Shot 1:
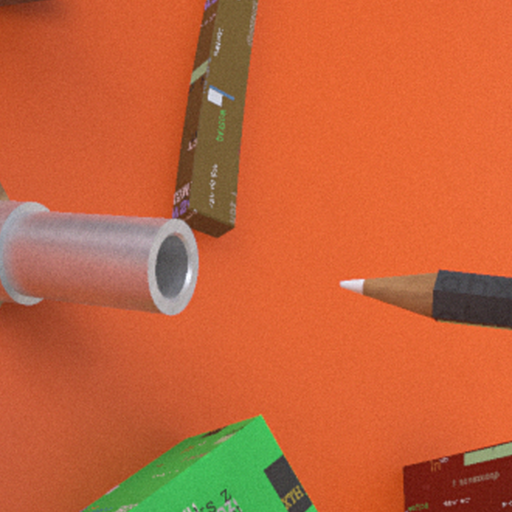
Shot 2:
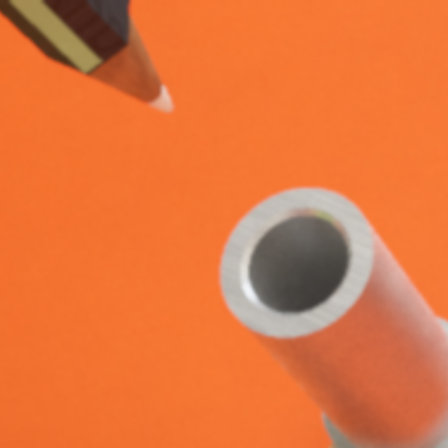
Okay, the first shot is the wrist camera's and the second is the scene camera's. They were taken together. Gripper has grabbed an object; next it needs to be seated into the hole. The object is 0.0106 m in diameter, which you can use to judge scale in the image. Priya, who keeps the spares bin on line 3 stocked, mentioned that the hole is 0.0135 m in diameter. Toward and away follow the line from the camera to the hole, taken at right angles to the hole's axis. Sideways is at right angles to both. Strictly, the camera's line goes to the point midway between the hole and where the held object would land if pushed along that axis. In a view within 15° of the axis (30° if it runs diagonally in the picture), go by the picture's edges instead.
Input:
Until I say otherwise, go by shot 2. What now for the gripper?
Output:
Swing the object's tail end 3° to the right, pivoting on its leading end. Then slide it straight in.
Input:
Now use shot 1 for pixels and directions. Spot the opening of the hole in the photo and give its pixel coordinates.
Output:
[174, 267]
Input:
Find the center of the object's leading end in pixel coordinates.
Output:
[341, 284]
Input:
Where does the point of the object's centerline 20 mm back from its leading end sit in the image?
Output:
[440, 296]
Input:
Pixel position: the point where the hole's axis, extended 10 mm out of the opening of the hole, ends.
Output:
[212, 270]
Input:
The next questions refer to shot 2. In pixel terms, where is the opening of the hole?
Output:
[296, 261]
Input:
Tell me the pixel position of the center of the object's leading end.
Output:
[168, 108]
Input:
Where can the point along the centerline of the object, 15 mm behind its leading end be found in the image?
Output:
[108, 47]
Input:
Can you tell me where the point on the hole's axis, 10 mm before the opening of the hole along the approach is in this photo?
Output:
[268, 227]
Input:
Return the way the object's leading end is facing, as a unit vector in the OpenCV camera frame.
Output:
[0.35, 0.24, 0.90]
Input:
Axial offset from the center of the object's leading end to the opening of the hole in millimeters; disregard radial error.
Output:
39.8 mm
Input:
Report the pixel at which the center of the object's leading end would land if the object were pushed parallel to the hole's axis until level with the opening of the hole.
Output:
[290, 258]
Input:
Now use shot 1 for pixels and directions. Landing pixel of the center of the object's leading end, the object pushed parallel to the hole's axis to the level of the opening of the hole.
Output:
[172, 270]
